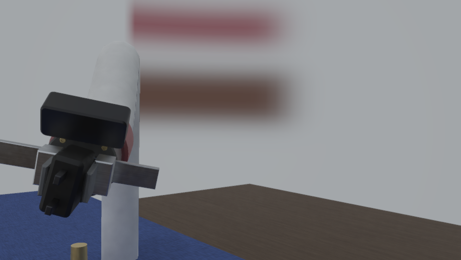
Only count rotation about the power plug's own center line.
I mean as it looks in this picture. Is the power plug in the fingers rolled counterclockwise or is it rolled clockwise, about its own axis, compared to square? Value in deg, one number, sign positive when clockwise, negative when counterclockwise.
6

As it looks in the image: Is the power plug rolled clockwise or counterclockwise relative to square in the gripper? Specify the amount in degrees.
6 deg clockwise
